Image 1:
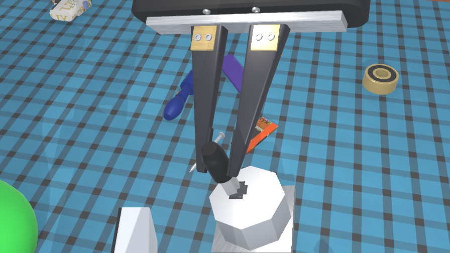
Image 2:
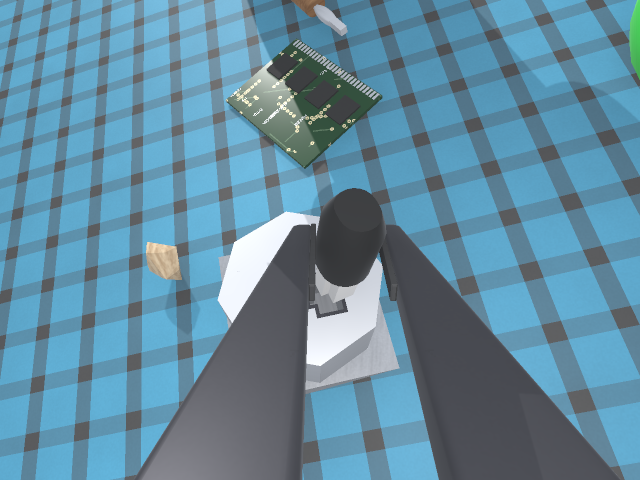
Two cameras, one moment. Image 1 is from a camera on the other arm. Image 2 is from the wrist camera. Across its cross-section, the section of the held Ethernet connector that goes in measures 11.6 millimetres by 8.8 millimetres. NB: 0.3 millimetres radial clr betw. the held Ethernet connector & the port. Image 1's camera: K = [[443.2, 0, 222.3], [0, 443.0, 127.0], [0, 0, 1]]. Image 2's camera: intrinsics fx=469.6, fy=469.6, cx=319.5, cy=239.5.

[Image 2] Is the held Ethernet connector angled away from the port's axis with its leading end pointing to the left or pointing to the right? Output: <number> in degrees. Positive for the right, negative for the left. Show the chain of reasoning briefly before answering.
Leading end at (334, 282)
30 mm back along its center line: (350, 231)
If it were straight, that would be at (338, 234)
The difference has a component of 12.4 px to the right
At about 4.19 px/mm, that's 12.4 / 4.19 = 3.0 mm
Its tail end leans asin(3.0 / 30) = 6° that way, so its leading end points to the left
Answer: -6
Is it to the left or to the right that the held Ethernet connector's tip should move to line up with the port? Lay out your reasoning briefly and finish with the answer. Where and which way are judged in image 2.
Leading end at (334, 282), port at (327, 292)
Gap along the axis ≈ 4.1 mm
Pushed straight in, it lands at (333, 287)
Its miss has a component of 6.2 px to the right
Scale that way ≈ 3.31 px/mm
Offset = 6.2 / 3.31 = 1.9 mm
Answer: left
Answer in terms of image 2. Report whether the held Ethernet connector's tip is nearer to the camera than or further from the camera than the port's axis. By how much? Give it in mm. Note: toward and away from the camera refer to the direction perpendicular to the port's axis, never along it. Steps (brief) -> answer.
Image 2: leading end at (334, 282), port at (327, 292)
Image 1: leading end at (231, 187), port at (237, 190)
Let g be the gap along the axis, d the offset away from image 2's camera, and s the offset to the right in image 2
s ≈ 1.9 mm
In image 2 it looks 3.1 mm out along the axis: 0.36 g + 0.93 d - 0.02 s = 3.1
In image 1 it looks 2.6 mm out along the axis: 0.65 g - 0.57 d + 0.5 s = 2.6
Solving: g = 4.1 mm, d = 1.8 mm
Answer: 1.8 mm further
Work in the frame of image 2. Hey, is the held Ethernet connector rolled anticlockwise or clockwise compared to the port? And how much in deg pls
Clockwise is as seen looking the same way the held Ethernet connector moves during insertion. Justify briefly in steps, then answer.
Across its leading end, its midline runs from (320, 287) to (347, 277)
Matched to the port, that would run from (319, 284) to (348, 280)
So it's rolled about 13° anticlockwise
Answer: 13 deg anticlockwise
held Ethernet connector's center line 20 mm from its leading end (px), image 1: (220, 168)
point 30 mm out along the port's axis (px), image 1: (225, 160)
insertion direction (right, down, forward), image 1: [0.26, 0.71, 0.66]
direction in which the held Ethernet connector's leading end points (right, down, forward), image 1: [0.36, 0.69, 0.63]
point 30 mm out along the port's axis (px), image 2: (329, 248)
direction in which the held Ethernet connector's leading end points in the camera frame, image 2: [-0.11, 0.48, 0.87]
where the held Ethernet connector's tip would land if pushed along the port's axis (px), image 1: (233, 191)
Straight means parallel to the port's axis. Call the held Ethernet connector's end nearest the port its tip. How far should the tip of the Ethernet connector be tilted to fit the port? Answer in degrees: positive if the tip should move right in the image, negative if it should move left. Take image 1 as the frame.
-6°
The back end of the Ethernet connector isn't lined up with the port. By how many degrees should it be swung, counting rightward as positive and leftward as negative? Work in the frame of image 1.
+6°
